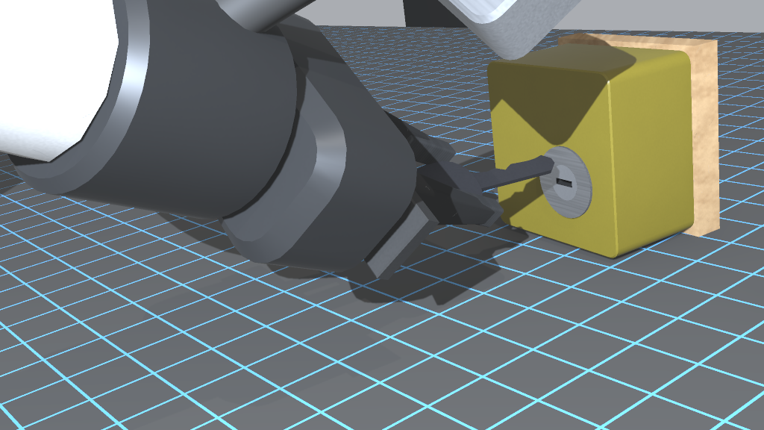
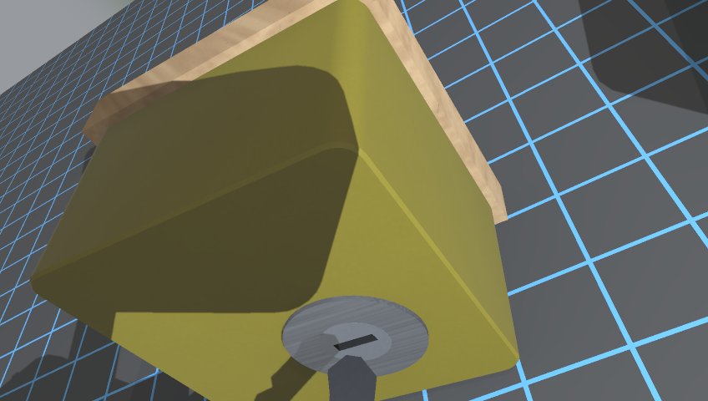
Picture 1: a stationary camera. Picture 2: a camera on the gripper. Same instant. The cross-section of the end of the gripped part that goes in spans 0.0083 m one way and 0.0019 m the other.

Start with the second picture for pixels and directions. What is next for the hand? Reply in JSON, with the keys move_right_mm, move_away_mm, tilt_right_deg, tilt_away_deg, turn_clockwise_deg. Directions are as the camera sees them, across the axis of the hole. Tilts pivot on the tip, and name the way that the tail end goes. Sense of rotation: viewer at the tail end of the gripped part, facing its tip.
{"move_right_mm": 0.3, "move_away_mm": 14.3, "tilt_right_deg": 5, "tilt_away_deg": -3, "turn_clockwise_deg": -34}
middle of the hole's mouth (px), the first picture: (564, 182)
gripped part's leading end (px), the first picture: (552, 162)
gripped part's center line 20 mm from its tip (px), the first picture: (507, 173)
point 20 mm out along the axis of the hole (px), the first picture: (524, 195)
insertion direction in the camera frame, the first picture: [0.84, -0.26, 0.47]
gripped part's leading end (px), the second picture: (353, 358)
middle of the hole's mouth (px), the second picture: (355, 342)
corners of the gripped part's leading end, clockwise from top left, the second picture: (346, 354), (361, 356), (360, 362), (345, 360)
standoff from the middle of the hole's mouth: 11.6 mm
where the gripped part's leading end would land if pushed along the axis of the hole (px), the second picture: (355, 300)
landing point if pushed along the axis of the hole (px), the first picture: (575, 154)
